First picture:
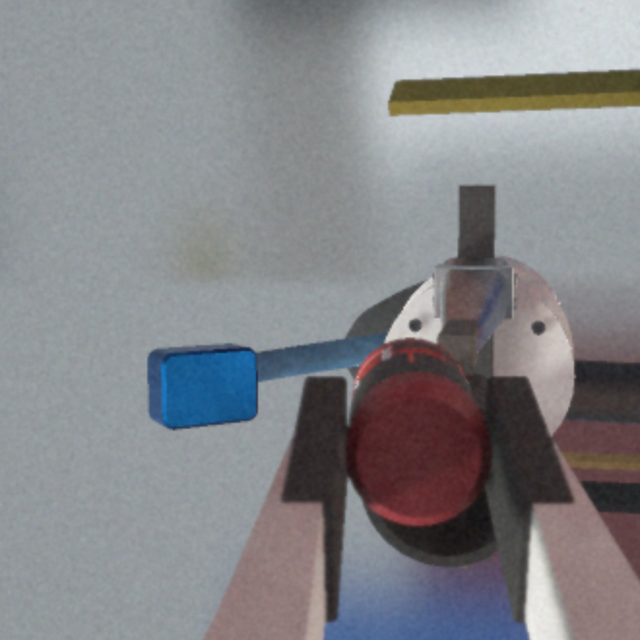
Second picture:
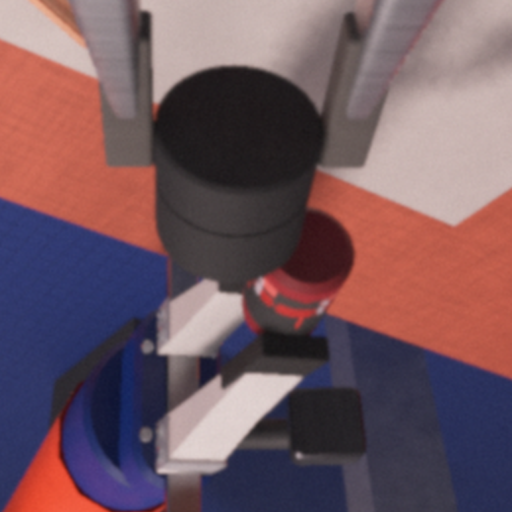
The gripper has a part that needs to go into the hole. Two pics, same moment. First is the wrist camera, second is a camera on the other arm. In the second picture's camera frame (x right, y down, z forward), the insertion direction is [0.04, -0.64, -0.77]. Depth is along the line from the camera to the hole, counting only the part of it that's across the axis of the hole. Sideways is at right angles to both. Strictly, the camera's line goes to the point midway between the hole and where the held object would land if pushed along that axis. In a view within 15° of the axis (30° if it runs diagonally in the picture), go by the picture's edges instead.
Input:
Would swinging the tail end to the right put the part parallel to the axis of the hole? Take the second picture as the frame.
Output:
yes
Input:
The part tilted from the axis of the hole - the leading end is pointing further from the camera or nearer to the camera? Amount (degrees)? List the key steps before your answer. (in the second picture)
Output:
Leading end at x=309, y=246
30 mm back along its center line: x=289, y=289
If it were straight, that would be at x=294, y=304
The difference has a component of 13.7 px further from the camera
At about 3.24 px/mm, that's 13.7 / 3.24 = 4.2 mm
Its tail end leans asin(4.2 / 30) = 8° that way, so its leading end points nearer to the camera
Final answer: 8° nearer
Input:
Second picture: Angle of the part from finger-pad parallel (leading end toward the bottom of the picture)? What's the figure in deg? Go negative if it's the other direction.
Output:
0
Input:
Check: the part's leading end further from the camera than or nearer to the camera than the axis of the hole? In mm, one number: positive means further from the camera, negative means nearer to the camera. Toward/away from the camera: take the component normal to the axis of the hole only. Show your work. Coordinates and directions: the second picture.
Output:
The second picture: leading end at x=309, y=246, hole at x=228, y=218
The first picture: leading end at x=409, y=391, hole at x=443, y=483
Let g be the gap along the axis, d the offset away from the second picture's camera, and s the offset to the right in the second picture
s ≈ 20.7 mm
In the second picture it looks 4.4 mm out along the axis: 0.56 g - 0.83 d + 0.08 s = 4.4
In the first picture it looks -11.7 mm across the axis (right is positive): 0.88 d - 0.47 s = -11.7
Solving: g = 1.6 mm, d = -2.2 mm
Final answer: -2.2
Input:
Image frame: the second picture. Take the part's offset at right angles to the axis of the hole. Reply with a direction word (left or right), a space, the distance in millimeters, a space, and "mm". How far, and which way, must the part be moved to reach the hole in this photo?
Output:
left 20.7 mm
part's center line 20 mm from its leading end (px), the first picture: x=413, y=416
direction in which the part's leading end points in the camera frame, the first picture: [0.02, -0.11, 0.99]
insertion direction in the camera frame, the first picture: [0.17, -0.08, 0.98]
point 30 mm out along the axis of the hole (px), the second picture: x=221, y=279
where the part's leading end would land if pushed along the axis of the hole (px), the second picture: x=310, y=242
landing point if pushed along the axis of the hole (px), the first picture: x=410, y=390
